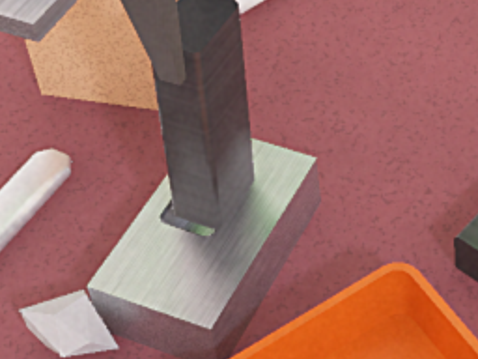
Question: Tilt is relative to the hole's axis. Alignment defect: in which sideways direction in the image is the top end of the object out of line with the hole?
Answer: Right
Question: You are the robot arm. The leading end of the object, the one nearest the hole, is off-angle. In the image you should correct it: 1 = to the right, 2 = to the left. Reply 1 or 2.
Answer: 1
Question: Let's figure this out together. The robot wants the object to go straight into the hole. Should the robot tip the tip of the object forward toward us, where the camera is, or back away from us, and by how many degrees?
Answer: Back away from us, 2 degrees.
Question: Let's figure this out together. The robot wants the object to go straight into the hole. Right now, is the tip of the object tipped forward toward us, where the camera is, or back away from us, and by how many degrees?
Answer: Forward toward us, 2 degrees.
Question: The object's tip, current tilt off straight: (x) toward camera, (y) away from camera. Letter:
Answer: x
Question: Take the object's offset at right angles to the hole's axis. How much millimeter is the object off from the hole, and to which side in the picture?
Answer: 3 mm to the right
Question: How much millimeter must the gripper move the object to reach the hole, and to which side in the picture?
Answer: 3 mm to the left
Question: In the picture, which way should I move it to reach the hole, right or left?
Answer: left
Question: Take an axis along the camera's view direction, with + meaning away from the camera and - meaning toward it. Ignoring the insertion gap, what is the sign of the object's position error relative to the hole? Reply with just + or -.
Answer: -
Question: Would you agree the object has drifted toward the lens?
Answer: Yes
